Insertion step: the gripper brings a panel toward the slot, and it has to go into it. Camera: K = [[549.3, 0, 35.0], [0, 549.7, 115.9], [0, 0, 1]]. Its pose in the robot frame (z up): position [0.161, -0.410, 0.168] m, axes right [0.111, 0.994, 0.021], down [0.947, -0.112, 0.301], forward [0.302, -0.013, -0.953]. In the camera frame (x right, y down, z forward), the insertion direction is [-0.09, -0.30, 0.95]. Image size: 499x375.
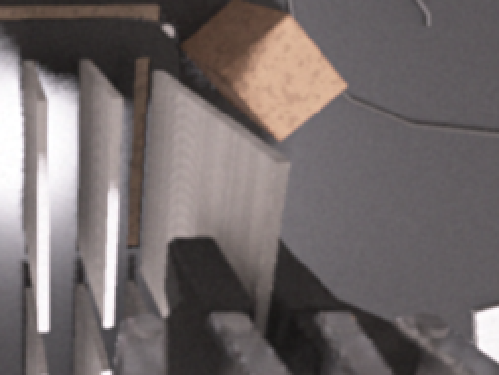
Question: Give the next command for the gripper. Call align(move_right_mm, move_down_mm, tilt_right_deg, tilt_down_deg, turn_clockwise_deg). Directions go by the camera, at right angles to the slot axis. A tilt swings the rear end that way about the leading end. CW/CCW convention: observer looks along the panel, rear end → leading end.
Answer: align(1.0, 1.0, 0, 0, 0)

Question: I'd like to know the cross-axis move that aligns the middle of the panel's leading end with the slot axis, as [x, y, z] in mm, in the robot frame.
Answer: [1.1, 0.9, -0.1]

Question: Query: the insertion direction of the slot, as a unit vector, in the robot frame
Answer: [-0.01, -0.07, -1.00]

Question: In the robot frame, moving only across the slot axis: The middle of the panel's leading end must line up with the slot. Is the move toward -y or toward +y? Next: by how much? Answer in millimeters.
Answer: 0.9 mm +y

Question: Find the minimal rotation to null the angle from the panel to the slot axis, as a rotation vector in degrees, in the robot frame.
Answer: [0, 0, 0]

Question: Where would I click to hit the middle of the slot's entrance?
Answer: [138, 158]

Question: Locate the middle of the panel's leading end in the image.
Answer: [150, 177]

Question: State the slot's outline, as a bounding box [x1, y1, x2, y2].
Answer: [127, 58, 150, 248]

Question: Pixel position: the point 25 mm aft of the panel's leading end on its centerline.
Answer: [177, 214]

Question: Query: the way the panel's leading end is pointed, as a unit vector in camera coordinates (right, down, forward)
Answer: [-0.09, -0.30, 0.95]

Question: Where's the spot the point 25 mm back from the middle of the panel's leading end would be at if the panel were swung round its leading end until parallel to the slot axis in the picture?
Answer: [177, 214]

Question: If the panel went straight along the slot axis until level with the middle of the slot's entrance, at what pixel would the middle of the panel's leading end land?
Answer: [135, 155]
